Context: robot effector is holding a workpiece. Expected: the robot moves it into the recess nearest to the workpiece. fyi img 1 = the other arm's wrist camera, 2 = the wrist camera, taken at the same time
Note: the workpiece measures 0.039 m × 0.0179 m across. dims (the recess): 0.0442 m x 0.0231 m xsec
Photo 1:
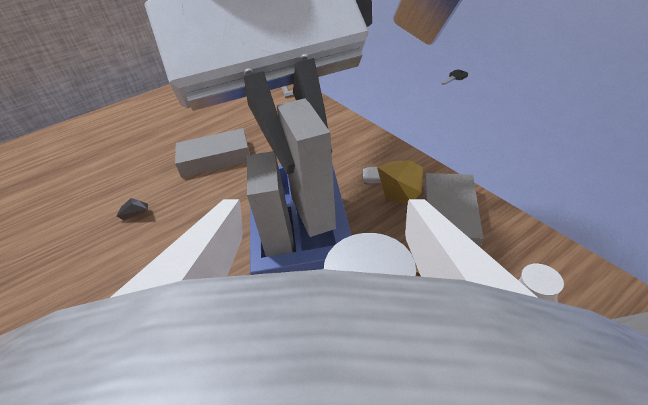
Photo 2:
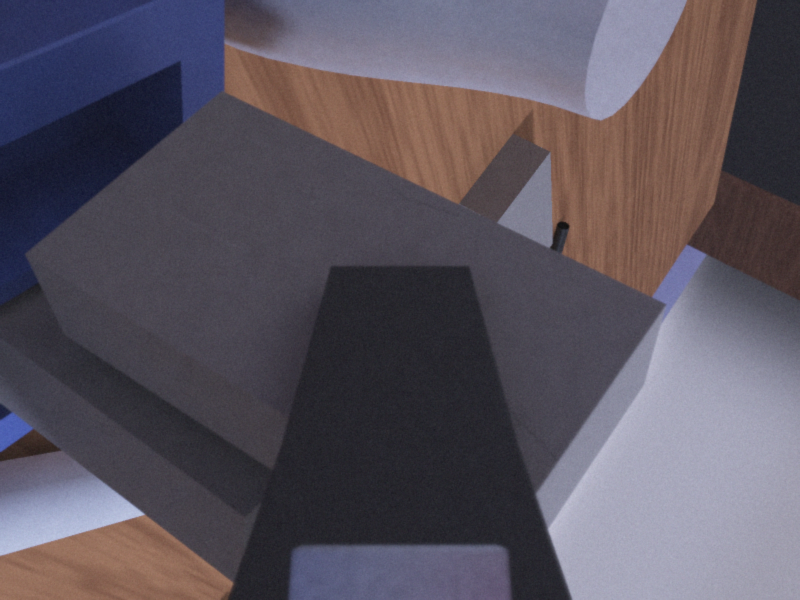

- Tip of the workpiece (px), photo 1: (312, 212)
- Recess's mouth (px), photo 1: (314, 224)
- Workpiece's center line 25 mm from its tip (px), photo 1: (309, 184)
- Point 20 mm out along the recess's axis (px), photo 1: (311, 203)
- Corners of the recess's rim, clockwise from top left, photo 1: (295, 205), (326, 200), (336, 245), (301, 251)
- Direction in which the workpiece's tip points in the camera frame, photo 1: [0.06, 0.72, 0.69]
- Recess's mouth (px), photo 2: (77, 178)
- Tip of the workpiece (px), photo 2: (144, 210)
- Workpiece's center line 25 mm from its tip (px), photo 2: (274, 283)
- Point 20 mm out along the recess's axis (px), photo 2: (172, 237)
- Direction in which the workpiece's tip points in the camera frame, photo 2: [-0.82, -0.44, 0.38]
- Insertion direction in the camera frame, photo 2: [-0.80, -0.47, 0.37]
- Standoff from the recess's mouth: 12.6 mm
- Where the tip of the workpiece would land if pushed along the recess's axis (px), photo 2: (85, 174)
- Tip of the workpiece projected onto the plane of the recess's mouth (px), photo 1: (314, 225)
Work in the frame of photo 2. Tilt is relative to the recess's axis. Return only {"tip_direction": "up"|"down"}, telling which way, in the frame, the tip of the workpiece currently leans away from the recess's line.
{"tip_direction": "down"}
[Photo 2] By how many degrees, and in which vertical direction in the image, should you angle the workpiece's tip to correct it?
2° up
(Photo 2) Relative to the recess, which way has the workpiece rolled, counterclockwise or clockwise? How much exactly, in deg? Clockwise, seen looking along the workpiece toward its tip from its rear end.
12° counterclockwise
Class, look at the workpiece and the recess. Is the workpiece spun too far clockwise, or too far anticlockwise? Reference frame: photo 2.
anticlockwise
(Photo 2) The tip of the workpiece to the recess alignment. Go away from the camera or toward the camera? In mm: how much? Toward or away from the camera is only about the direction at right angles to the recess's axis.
1.1 mm toward
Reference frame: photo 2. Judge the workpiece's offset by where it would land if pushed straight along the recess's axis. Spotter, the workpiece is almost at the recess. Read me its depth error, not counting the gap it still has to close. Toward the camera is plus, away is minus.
-1.1 mm
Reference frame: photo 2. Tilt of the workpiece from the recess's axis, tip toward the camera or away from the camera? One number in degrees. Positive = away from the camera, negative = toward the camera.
+1
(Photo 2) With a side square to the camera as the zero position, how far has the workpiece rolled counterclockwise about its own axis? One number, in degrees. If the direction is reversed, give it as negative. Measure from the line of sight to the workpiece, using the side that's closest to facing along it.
-29
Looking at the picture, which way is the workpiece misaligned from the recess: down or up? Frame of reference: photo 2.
Up
